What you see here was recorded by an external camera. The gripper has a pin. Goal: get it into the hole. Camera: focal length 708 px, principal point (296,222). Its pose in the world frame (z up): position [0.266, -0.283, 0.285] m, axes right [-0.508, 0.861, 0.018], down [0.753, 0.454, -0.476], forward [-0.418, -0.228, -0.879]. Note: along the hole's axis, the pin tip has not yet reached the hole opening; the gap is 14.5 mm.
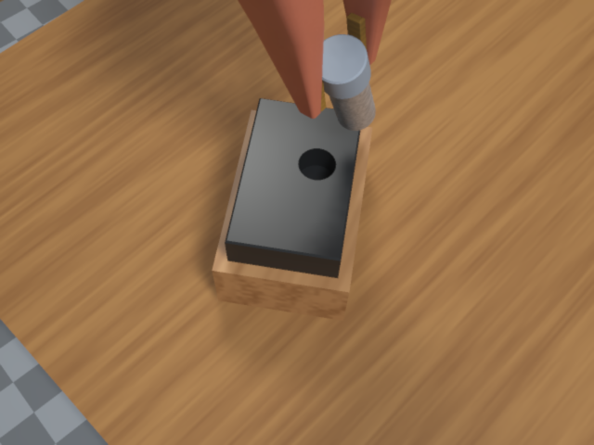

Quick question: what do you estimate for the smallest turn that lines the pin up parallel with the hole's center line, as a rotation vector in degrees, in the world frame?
[-5, -17, 0]
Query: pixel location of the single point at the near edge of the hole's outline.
(315,180)
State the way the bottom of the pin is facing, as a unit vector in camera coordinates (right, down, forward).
[0.20, 0.26, 0.94]
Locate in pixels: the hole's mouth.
(317,164)
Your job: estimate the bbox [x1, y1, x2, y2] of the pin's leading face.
[342, 101, 370, 127]
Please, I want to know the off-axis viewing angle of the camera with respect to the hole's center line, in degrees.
33°
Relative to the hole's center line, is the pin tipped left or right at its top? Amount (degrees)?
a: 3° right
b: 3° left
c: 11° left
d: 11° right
c
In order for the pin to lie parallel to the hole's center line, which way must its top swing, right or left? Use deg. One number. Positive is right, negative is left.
11
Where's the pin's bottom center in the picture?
(356,114)
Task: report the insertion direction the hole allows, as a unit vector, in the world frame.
[0.00, 0.00, -1.00]
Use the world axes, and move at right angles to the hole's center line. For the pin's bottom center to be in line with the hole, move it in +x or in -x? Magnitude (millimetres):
+x, 14.5 mm
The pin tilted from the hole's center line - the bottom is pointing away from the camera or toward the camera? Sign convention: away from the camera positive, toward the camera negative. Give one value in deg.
14
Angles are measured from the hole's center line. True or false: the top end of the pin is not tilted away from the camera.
True
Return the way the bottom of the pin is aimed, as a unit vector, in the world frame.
[-0.30, 0.08, -0.95]
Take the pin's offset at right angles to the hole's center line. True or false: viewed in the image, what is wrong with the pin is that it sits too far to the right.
True
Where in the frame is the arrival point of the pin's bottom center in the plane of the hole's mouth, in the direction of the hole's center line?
(352,140)
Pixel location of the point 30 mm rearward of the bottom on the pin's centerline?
(343,71)
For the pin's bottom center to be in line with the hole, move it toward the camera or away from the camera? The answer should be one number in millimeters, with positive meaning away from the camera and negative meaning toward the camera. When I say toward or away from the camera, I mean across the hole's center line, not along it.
-11.0
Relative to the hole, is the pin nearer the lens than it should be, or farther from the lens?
Farther
